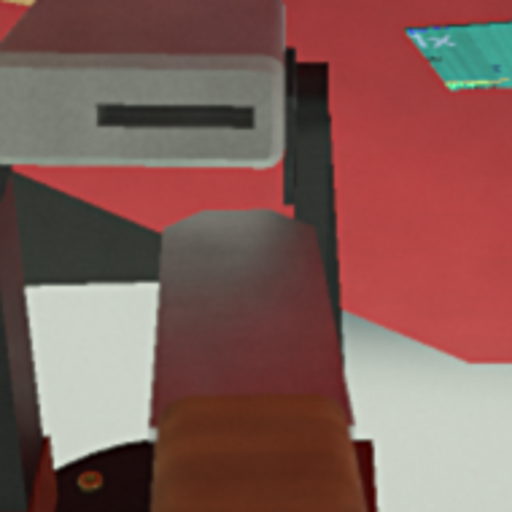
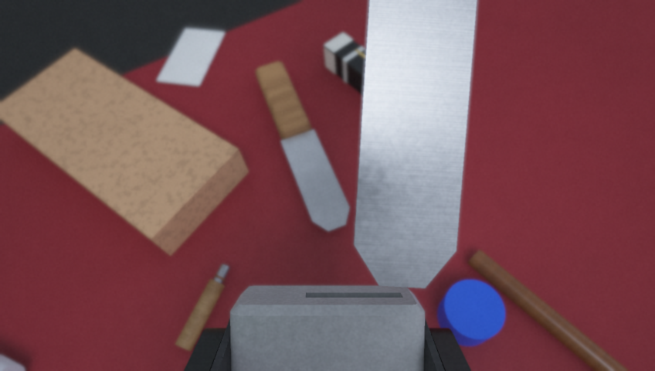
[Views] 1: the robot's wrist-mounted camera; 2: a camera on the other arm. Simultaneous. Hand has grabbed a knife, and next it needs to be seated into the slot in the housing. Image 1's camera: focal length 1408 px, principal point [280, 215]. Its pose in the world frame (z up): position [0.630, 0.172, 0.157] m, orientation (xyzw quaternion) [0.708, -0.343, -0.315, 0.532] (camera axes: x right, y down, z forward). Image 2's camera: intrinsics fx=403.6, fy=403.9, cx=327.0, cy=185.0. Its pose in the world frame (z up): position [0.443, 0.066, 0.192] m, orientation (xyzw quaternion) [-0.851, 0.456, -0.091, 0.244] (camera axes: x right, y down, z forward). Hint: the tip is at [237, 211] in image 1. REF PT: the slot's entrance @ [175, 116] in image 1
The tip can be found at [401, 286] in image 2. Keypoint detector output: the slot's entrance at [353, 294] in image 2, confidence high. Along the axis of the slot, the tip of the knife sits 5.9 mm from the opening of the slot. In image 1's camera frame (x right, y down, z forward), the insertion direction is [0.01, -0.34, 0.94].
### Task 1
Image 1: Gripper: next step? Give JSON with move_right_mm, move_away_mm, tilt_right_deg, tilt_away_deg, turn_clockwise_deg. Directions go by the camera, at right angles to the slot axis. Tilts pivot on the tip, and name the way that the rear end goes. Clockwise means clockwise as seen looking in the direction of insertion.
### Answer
{"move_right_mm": -10.8, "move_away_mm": -10.3, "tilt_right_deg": -3, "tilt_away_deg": 0, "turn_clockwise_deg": 0}
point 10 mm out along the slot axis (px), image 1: [170, 137]
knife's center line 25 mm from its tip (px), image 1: [242, 281]
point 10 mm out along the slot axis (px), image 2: [353, 252]
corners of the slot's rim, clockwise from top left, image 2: [306, 292], [400, 292], [403, 297], [305, 297]
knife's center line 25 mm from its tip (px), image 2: [410, 162]
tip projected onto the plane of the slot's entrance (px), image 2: [401, 315]
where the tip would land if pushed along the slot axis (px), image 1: [238, 197]
